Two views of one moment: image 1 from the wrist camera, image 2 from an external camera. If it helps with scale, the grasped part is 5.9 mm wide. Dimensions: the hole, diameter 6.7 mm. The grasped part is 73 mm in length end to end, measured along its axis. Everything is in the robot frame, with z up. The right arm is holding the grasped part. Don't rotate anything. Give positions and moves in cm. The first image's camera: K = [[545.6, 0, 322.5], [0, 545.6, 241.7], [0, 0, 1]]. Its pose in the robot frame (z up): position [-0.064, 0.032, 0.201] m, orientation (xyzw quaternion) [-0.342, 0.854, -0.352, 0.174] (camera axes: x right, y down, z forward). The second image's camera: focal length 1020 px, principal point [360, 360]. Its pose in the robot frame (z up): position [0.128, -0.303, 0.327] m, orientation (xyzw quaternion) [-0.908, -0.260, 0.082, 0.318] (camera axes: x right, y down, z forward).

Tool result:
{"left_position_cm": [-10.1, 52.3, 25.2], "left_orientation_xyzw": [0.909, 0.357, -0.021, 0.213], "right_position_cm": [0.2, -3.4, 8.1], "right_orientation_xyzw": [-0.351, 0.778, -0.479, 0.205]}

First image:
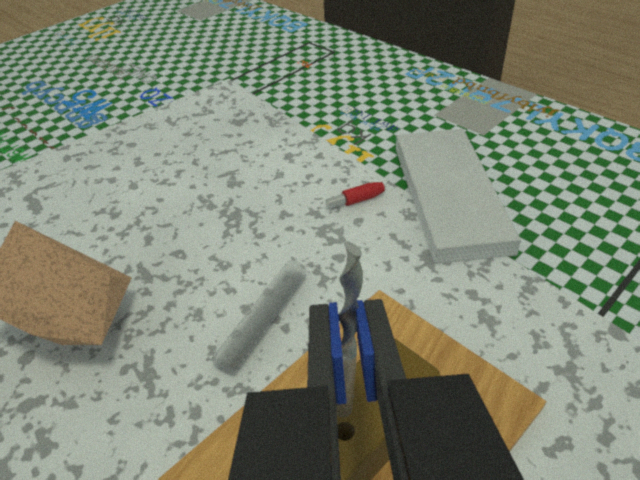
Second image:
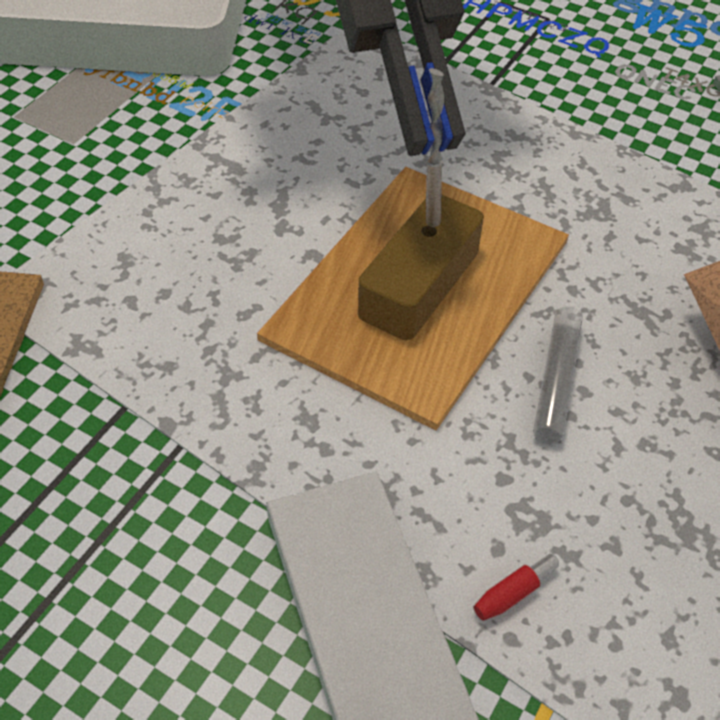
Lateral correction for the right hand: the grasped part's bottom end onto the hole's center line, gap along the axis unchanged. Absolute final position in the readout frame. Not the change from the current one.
[0.0, -3.2, 8.1]
